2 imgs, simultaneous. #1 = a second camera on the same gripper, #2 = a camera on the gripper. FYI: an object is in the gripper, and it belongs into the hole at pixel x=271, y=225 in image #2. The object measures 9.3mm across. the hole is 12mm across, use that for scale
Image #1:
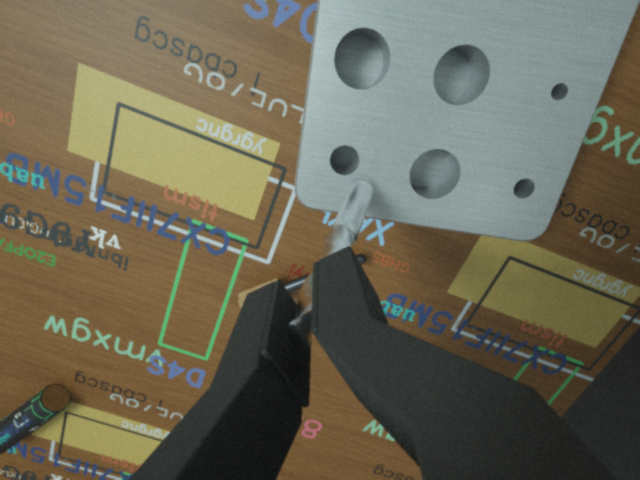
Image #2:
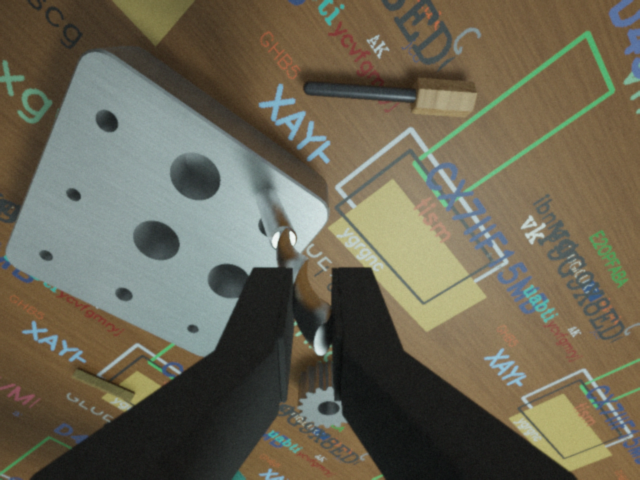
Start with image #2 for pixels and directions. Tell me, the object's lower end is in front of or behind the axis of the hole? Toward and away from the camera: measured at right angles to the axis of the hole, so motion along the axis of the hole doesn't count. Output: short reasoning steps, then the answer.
Leading end at (266, 198), hole at (271, 225)
Gap along the axis ≈ 2.2 mm
Pushed straight in, it lands at (267, 196)
Its miss has a component of 27.3 px toward the viewer
Scale that way ≈ 2.12 px/mm
Offset = 27.3 / 2.12 = 12.9 mm
So: in front

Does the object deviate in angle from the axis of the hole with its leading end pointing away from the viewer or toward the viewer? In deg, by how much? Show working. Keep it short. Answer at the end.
Leading end at (266, 198)
50 mm back along its center line: (291, 258)
If it were straight, that would be at (245, 264)
The difference has a component of 14.2 px toward the viewer
At about 2.85 px/mm, that's 14.2 / 2.85 = 5.0 mm
Its tail end leans asin(5.0 / 50) = 6° that way, so its leading end points away from the viewer
So: away, 6 degrees
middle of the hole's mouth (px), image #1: (344, 160)
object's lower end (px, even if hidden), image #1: (362, 190)
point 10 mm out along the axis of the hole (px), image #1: (345, 165)
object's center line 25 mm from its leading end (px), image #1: (350, 217)
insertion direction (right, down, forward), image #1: [0.03, -0.38, 0.93]
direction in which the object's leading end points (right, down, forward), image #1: [0.26, -0.49, 0.83]
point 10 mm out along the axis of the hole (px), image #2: (269, 236)
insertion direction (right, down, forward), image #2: [0.00, -0.49, 0.87]
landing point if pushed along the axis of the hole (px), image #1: (361, 189)

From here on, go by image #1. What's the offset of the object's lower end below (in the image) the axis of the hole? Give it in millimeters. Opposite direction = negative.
11.7

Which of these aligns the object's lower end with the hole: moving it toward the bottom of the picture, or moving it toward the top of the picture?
up

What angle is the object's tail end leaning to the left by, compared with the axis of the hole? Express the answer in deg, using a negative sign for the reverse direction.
13

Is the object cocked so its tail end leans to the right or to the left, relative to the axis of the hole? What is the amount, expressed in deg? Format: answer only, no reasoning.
left, 13 degrees
